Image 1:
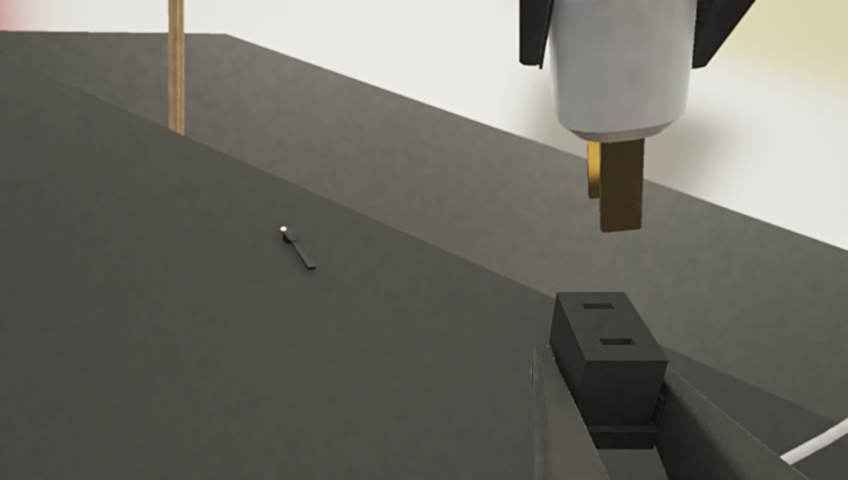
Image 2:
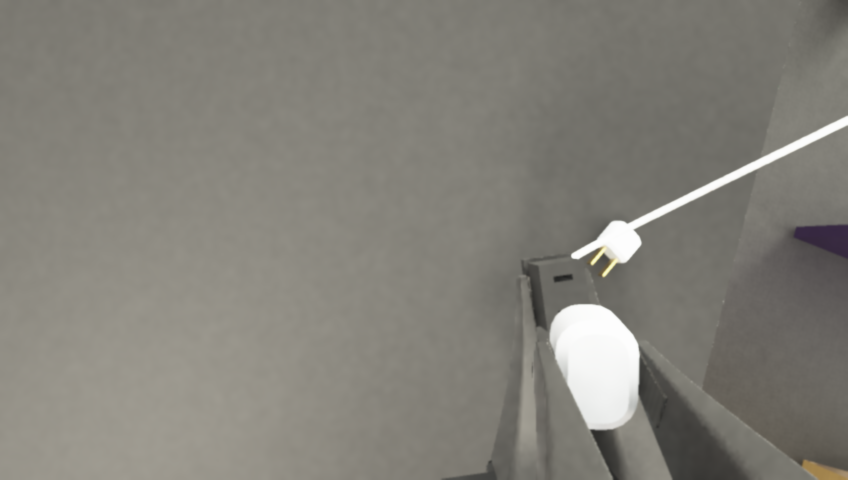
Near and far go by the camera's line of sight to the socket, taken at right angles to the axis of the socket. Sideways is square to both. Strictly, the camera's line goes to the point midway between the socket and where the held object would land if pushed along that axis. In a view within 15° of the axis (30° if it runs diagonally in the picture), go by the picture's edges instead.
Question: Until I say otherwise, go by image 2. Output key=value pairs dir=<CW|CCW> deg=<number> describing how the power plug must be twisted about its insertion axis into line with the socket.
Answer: dir=CCW deg=8
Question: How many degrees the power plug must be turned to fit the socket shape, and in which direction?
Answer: 8° counterclockwise
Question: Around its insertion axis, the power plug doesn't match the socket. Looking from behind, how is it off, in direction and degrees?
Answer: Clockwise by 8°
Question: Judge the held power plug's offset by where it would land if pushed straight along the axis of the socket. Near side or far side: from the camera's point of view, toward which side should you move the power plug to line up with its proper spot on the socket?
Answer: Far side
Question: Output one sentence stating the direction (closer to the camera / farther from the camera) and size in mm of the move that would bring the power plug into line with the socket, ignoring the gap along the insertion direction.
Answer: Move it 1.4 mm farther from the camera.
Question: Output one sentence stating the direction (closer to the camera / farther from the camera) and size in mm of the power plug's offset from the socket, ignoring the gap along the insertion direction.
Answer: The power plug is 1.4 mm closer to the camera.
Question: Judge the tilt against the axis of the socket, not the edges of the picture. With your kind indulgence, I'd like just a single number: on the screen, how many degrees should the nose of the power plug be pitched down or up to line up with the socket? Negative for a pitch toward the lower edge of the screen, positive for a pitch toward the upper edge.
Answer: -8°
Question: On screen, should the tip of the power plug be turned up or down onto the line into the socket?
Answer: down
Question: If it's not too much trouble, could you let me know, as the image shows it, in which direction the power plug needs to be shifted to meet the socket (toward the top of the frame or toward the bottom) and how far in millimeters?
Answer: Toward the top of the frame, 9.6 mm
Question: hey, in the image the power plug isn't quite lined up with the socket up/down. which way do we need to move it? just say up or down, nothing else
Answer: up
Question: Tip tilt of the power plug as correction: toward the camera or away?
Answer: As correction, the tip should be tilted 7° toward the camera.
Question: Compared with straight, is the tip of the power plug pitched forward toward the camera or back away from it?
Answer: The tip is pitched back away from the camera.
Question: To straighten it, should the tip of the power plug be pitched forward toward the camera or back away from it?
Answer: The tip should be pitched forward toward the camera.
